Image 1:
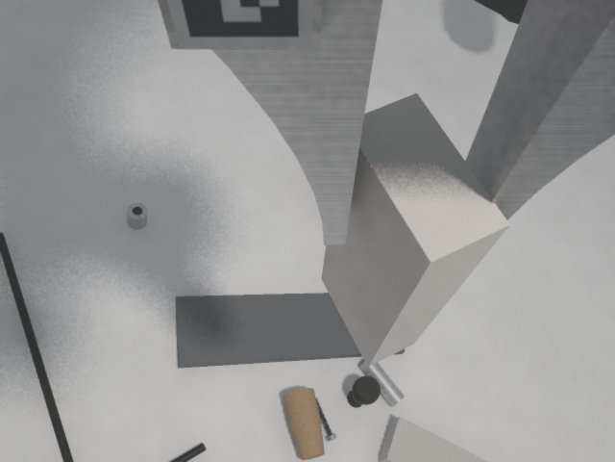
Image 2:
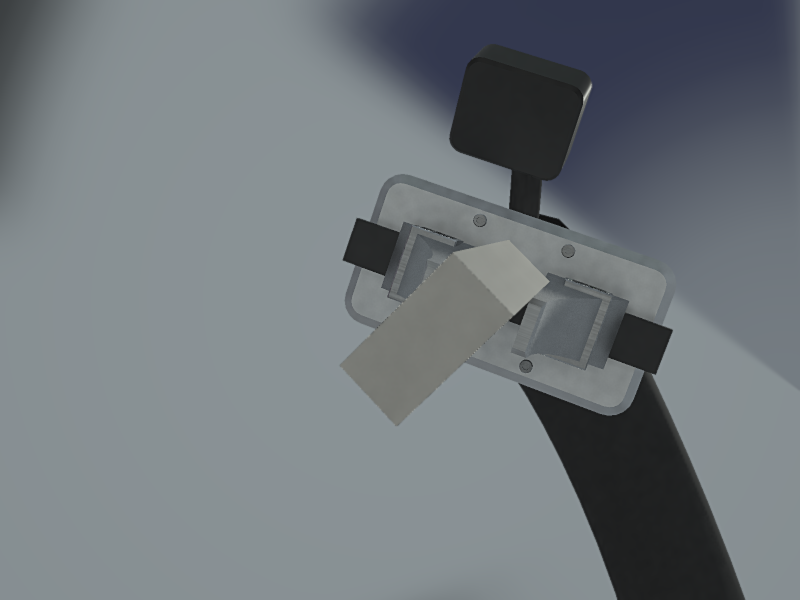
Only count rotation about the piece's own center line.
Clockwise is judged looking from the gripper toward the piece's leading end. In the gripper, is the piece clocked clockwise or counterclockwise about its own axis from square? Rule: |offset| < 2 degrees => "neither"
Counterclockwise

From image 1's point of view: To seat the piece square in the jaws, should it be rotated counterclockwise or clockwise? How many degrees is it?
Clockwise, 26.2 degrees

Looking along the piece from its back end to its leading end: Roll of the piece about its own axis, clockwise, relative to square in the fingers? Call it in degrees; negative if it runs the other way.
-26.2

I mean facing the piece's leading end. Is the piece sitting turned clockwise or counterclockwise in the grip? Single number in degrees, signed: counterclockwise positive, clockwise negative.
-26.2
